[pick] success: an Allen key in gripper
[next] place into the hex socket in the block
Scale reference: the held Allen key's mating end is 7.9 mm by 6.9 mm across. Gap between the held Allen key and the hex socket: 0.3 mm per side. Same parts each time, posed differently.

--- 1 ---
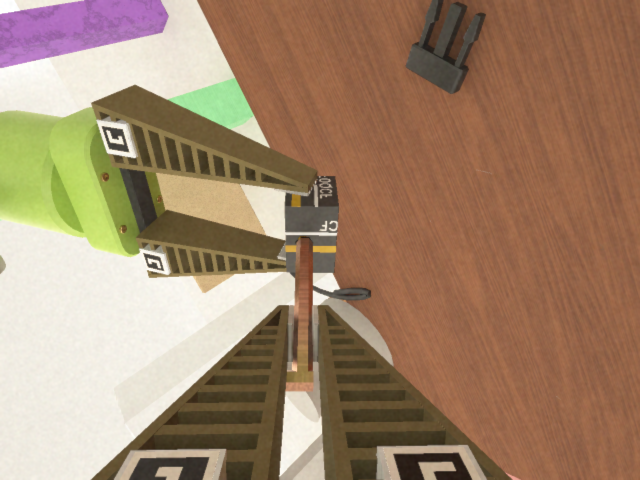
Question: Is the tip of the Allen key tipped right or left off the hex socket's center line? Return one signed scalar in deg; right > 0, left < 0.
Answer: 0
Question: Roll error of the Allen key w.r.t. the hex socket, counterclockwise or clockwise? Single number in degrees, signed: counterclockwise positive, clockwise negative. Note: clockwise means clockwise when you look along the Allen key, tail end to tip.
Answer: 0
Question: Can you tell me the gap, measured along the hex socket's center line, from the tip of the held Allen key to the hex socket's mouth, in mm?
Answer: 4 mm

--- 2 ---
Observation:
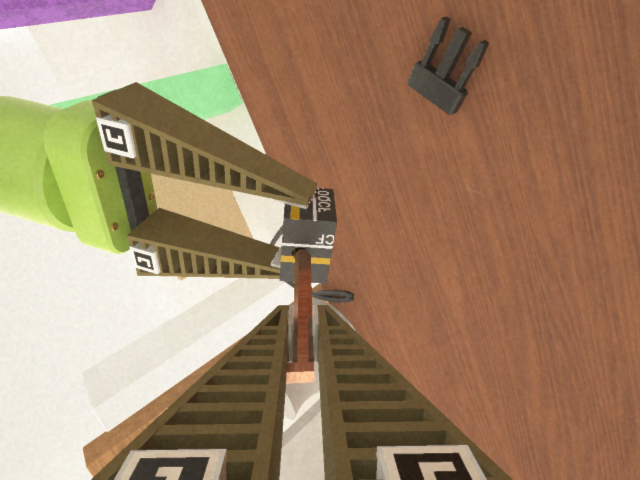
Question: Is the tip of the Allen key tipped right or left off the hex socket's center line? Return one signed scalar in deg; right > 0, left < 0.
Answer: 0
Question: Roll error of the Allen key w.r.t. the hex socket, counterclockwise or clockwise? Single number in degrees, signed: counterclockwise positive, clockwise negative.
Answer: 7
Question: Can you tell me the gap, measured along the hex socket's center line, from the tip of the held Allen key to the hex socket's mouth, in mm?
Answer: 2 mm

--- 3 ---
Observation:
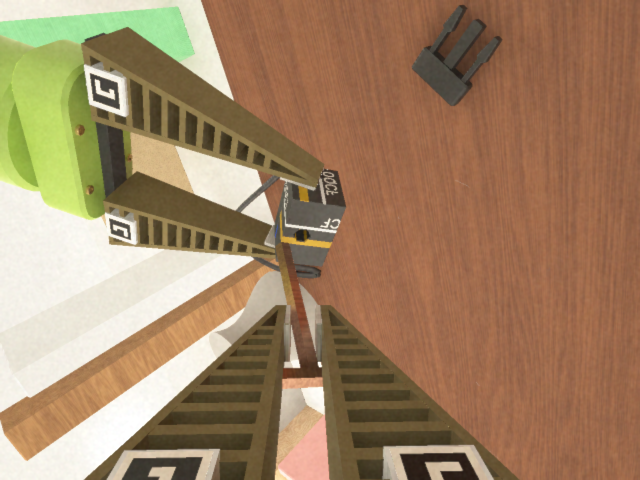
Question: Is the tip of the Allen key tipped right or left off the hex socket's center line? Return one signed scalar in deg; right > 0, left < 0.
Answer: -7
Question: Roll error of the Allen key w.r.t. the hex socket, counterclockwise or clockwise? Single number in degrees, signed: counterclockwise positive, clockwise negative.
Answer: -8
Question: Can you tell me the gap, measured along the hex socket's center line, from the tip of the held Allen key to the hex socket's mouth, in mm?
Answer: 4 mm
